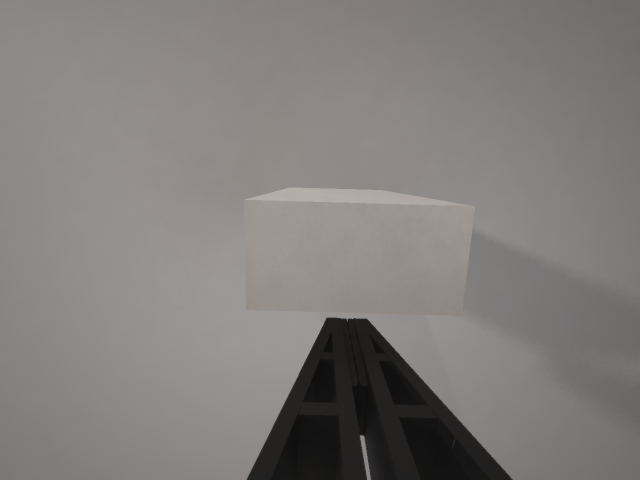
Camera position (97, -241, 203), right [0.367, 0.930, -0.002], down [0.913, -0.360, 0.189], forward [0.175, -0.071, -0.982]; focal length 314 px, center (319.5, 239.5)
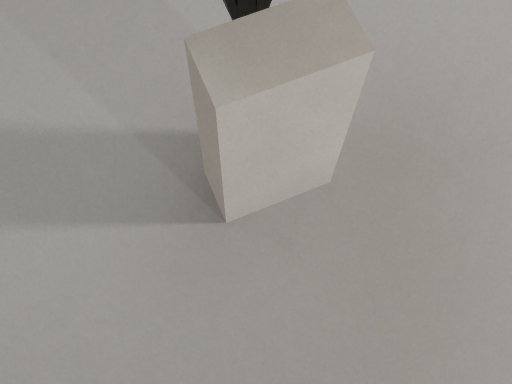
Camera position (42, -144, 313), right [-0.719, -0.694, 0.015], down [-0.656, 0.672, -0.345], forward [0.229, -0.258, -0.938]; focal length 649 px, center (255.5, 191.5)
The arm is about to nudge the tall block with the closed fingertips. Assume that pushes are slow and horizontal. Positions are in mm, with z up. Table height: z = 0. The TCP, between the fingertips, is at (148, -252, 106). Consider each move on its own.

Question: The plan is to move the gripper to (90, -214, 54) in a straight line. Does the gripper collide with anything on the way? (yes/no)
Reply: yes

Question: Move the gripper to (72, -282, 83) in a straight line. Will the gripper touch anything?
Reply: Yes
